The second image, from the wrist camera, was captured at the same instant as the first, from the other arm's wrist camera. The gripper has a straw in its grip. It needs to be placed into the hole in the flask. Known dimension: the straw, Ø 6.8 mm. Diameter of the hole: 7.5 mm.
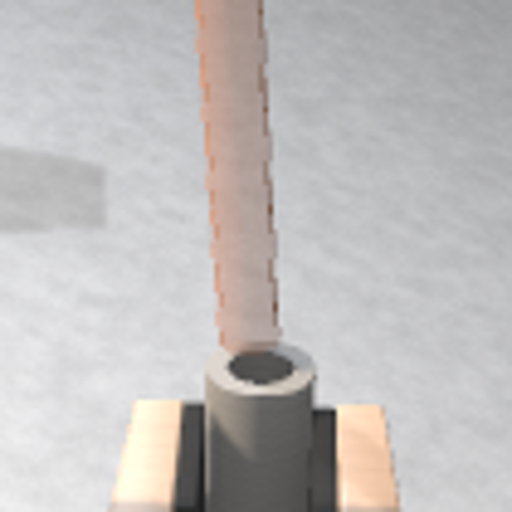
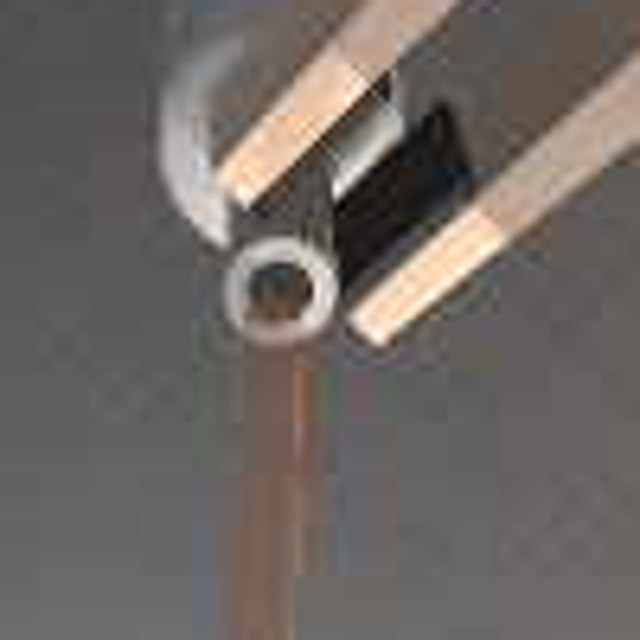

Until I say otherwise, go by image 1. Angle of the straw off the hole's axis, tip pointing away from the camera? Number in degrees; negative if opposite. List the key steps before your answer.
Tip at (249, 341)
30 mm back along its center line: (233, 69)
If it were straight, that would be at (256, 78)
The difference has a component of 11.1 px further from the camera
At about 3.43 px/mm, that's 11.1 / 3.43 = 3.2 mm
Its rear end leans asin(3.2 / 30) = 6° that way, so its tip points nearer to the camera
Answer: -6

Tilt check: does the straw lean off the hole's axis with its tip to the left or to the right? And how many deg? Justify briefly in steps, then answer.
Tip at (249, 341)
30 mm back along its center line: (233, 69)
If it were straight, that would be at (256, 78)
The difference has a component of 24.5 px to the left
At about 9.86 px/mm, that's 24.5 / 9.86 = 2.5 mm
Its rear end leans asin(2.5 / 30) = 5° that way, so its tip points to the right
Answer: Right, 5°

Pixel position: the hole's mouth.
(260, 367)

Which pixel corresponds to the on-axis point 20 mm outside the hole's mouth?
(266, 199)

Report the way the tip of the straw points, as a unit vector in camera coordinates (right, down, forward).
[0.07, 0.85, 0.51]

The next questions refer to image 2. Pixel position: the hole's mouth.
(279, 292)

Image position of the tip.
(272, 322)

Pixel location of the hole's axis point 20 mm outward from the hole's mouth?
(280, 388)

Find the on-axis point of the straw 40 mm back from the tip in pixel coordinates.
(262, 574)

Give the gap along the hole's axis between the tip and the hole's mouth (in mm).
1.9 mm

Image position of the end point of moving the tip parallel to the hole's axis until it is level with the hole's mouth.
(272, 314)

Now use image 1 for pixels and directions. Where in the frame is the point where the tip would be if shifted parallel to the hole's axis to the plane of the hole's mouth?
(249, 356)
